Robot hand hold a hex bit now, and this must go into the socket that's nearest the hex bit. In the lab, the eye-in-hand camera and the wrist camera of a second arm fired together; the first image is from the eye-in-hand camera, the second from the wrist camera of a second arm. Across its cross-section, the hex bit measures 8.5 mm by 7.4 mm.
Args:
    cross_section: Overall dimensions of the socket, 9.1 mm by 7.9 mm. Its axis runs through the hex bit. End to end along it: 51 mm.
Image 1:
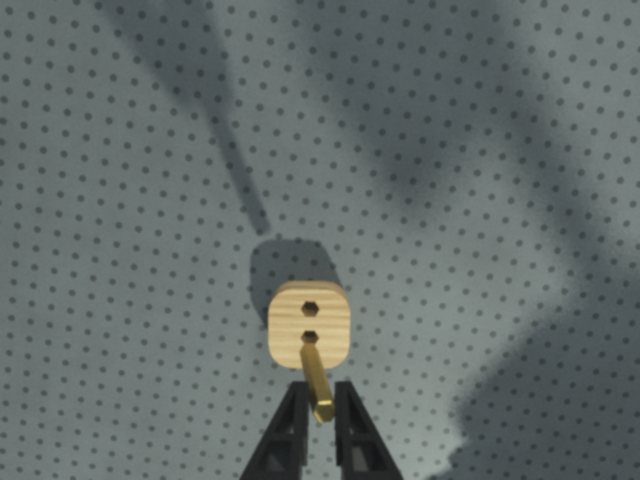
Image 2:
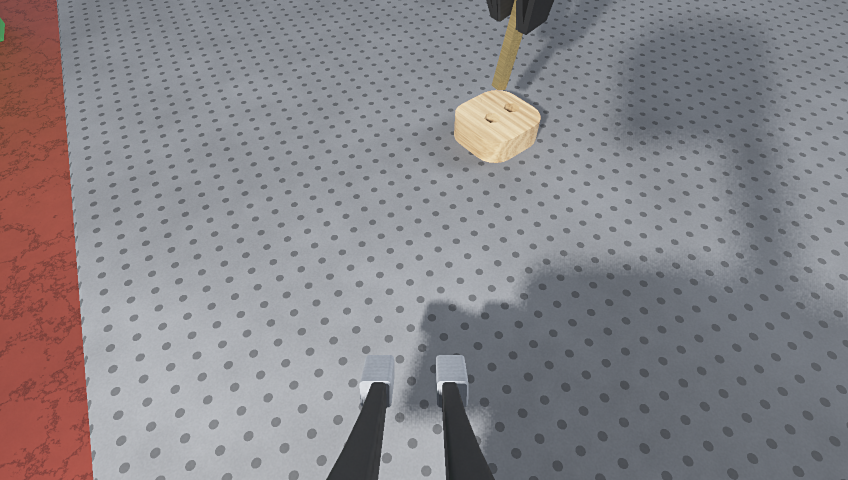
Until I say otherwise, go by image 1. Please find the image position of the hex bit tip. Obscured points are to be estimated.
x=308, y=350
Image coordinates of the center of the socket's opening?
x=309, y=338
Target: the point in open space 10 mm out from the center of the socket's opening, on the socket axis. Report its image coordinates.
x=309, y=347
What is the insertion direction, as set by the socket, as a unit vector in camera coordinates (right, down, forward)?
[0.00, -0.20, 0.98]
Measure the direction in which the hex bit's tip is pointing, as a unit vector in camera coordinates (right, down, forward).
[-0.13, -0.16, 0.98]
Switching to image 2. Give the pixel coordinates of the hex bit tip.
x=499, y=86
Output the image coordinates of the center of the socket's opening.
x=492, y=117
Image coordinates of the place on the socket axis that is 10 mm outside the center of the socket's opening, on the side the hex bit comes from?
x=494, y=101
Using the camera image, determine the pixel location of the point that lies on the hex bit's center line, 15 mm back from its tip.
x=506, y=59
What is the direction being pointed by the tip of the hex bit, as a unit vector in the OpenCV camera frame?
[-0.11, 0.56, 0.82]
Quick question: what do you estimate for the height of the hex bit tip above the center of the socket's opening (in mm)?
18.4
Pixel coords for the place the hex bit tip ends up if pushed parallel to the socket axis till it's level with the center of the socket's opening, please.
x=495, y=116
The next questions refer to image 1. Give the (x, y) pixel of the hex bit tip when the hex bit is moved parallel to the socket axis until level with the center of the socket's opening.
x=309, y=334
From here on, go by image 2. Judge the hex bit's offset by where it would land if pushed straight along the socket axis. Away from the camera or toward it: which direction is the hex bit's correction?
Toward the camera.
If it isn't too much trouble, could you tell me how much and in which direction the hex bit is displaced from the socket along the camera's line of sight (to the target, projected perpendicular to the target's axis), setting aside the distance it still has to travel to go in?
1.5 mm away from the camera
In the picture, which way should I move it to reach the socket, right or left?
left
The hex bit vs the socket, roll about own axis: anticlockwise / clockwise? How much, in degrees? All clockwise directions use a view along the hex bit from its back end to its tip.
1° anticlockwise
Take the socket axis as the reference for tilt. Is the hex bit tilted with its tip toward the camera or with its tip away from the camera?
It's tilted 3° with its tip away from the camera.
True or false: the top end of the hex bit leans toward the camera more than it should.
True
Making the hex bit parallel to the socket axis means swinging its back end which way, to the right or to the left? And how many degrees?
7° left
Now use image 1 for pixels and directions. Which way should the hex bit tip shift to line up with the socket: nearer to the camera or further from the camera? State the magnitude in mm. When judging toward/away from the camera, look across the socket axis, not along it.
2.0 mm further
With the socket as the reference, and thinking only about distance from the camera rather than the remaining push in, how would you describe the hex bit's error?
Closer to the camera than the target
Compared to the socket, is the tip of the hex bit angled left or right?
Left.
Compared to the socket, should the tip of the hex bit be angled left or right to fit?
Right.
